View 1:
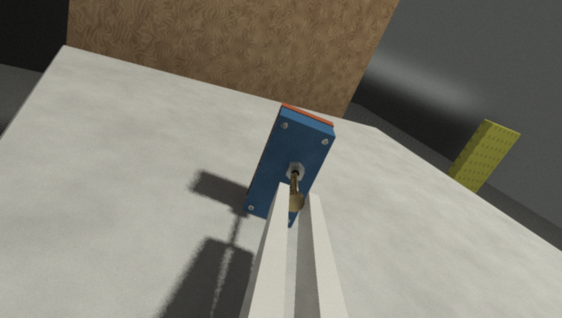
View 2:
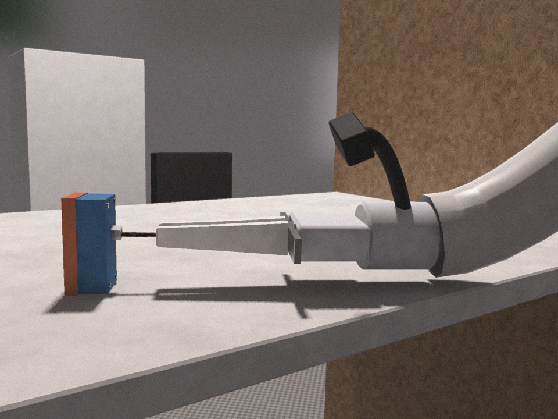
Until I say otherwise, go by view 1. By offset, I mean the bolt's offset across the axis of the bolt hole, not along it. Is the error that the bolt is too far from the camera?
Yes
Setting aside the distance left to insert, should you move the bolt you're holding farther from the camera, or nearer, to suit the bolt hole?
Nearer
